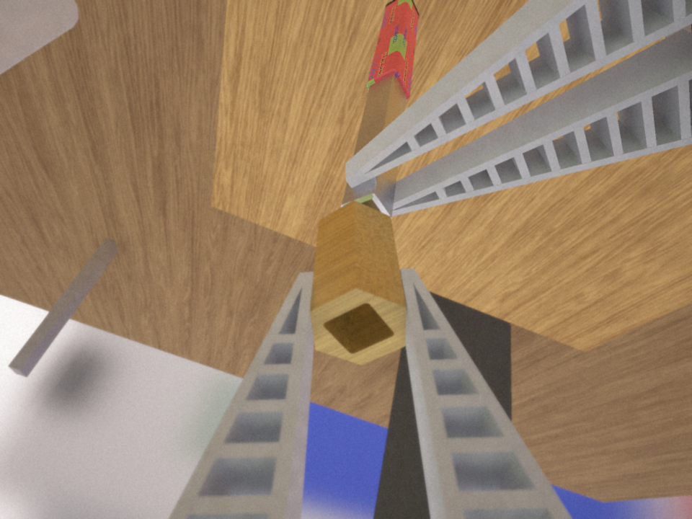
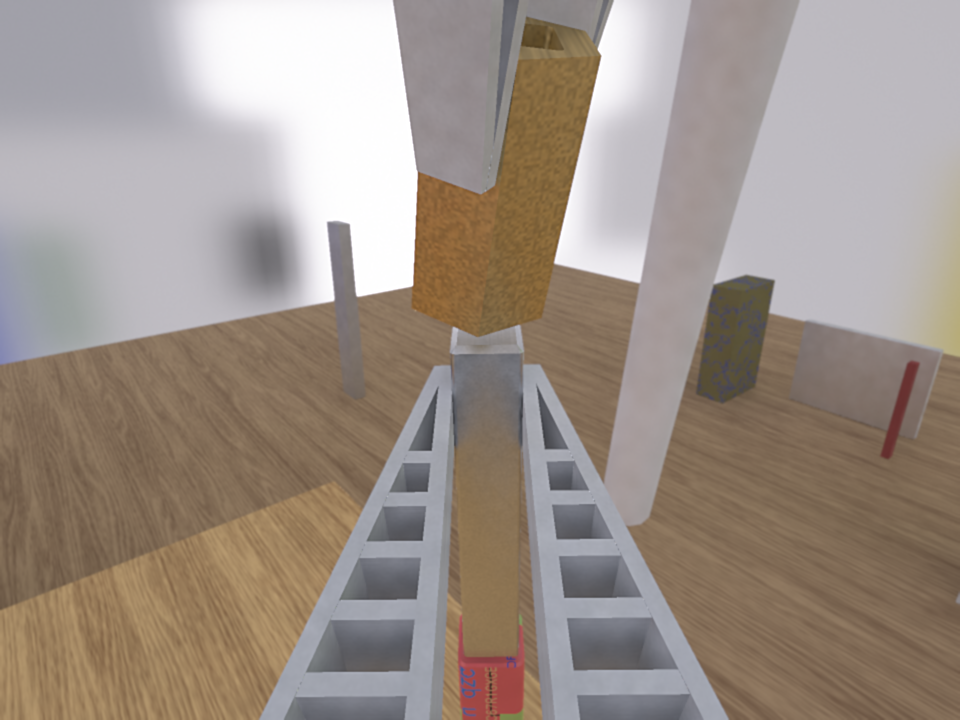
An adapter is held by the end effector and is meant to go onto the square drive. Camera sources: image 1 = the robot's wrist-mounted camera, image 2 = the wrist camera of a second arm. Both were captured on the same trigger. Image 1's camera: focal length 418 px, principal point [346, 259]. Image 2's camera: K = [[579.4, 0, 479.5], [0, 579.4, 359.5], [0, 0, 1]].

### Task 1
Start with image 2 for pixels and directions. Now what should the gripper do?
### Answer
Tilt the adapter's rear end 7 deg left and 15 deg farther from the camera, pivoting on its leading end. Twist it 2 deg clockwise, as seen from its rear end. Move the adapter 1.7 mm right and 4.1 mm closer to the camera. Then slide it straight on.
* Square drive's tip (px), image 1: [366, 214]
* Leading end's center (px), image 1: [355, 235]
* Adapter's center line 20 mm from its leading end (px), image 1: [357, 273]
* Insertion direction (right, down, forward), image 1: [0.15, -0.76, 0.63]
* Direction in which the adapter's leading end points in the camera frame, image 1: [0.00, -0.59, 0.81]
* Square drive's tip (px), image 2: [486, 332]
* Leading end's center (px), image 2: [476, 292]
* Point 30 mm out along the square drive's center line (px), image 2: [484, 156]
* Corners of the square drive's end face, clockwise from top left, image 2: [458, 321], [514, 320], [518, 344], [455, 345]
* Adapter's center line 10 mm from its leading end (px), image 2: [482, 244]
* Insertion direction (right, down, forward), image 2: [0.02, 0.90, 0.44]
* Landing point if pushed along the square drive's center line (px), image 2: [476, 323]
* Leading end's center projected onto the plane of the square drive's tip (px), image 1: [358, 222]

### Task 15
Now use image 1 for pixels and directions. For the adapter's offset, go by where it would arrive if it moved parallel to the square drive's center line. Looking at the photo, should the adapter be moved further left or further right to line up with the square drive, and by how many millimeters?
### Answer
Further right, 2.1 mm

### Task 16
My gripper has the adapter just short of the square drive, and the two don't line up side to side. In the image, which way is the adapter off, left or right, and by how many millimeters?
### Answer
Left, 2.1 mm
